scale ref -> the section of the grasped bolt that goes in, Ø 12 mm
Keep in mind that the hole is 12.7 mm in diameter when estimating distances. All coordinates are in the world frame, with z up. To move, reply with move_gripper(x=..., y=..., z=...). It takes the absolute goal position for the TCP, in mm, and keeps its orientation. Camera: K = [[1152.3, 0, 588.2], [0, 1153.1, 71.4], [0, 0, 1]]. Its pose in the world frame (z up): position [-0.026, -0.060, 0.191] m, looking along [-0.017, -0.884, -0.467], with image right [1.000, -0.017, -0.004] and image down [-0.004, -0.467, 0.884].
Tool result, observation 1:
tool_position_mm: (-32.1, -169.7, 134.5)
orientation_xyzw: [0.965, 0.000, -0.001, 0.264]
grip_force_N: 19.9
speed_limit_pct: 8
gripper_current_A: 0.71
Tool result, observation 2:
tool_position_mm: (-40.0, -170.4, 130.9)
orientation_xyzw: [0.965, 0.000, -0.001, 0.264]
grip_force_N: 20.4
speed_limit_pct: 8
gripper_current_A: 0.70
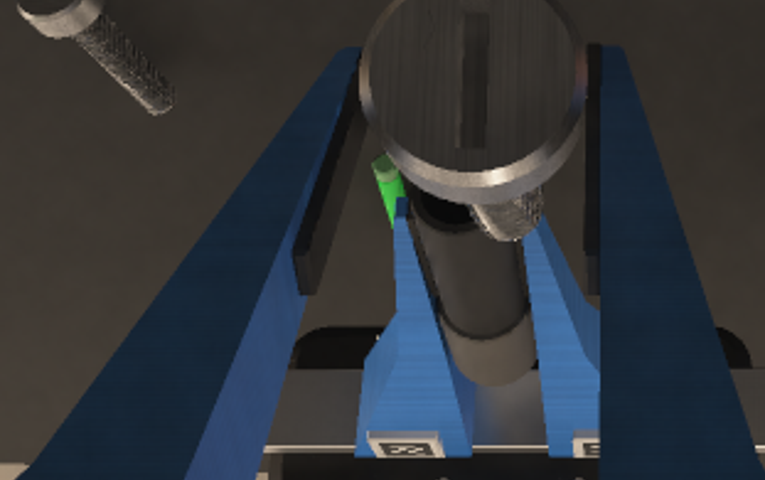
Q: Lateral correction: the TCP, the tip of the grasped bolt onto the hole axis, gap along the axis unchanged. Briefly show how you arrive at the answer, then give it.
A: Now at (-40.0, -170.4, 130.9)
Move by (-8.6, -0.4, -4.5)
x: -40.0 - 8.6 = -48.6
y: -170.4 - 0.4 = -170.8
z: 130.9 - 4.5 = 126.4
Answer: move_gripper(x=-48.6, y=-170.8, z=126.4)
